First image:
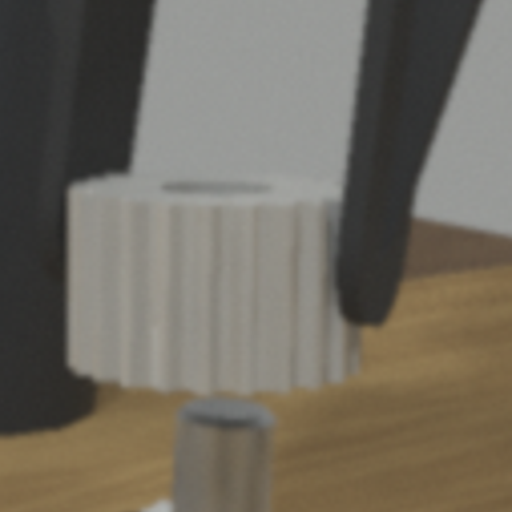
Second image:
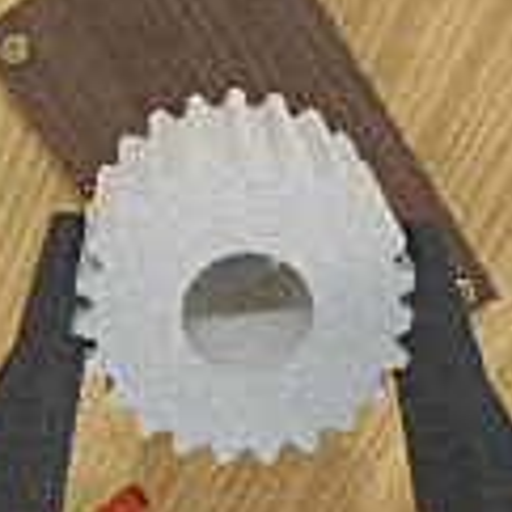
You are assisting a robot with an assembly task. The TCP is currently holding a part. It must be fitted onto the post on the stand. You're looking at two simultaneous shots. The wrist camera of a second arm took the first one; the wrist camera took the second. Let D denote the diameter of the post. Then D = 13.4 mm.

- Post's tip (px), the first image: [226, 408]
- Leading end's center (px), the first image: [214, 363]
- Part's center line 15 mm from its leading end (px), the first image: [216, 250]
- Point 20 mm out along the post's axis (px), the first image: [235, 261]
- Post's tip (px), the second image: [233, 254]
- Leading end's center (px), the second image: [234, 233]
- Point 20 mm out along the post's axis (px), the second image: [235, 319]
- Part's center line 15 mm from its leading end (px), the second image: [242, 282]
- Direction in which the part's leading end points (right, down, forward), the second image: [-0.04, -0.31, 0.95]
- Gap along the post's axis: 7 mm
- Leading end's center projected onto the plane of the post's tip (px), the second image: [233, 212]
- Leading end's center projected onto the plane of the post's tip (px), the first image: [211, 417]
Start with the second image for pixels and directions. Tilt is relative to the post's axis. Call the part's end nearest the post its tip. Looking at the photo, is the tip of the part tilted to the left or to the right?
To the left.
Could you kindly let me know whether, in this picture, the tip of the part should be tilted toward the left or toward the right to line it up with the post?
The tip should be tilted toward the right.
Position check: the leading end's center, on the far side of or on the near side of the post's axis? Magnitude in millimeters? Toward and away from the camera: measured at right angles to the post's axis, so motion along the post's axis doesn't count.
6 mm to the near side
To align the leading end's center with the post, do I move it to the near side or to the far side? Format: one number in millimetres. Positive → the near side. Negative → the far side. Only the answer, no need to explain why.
-6
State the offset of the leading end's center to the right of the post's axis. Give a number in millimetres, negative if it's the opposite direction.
0
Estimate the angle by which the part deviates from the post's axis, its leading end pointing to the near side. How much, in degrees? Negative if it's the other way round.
1
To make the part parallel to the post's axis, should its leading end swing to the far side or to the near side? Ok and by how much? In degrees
1° to the far side
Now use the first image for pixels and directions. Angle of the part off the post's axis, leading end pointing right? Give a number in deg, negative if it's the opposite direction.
2
